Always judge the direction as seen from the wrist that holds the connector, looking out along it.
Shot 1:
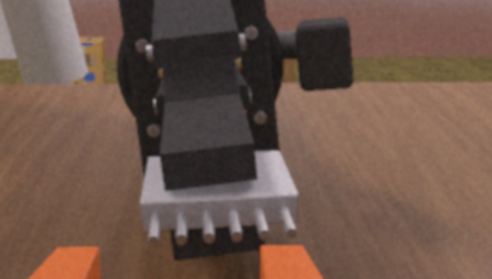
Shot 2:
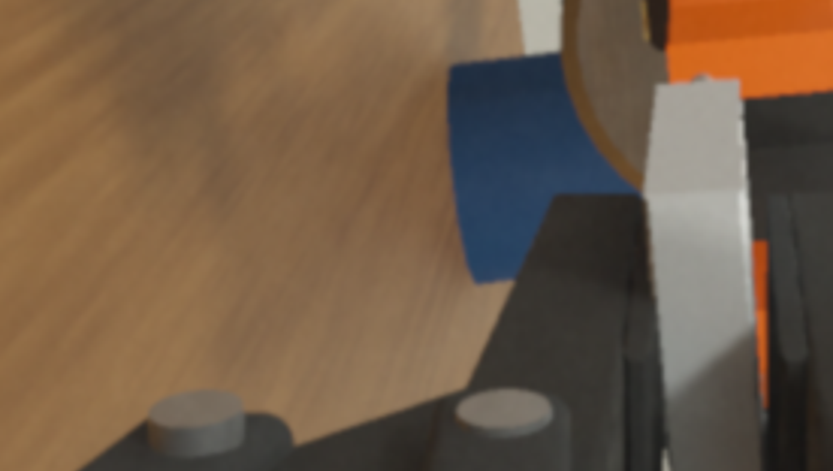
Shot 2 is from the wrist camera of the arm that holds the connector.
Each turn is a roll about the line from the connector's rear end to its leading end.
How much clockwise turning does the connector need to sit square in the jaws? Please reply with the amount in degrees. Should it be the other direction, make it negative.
4
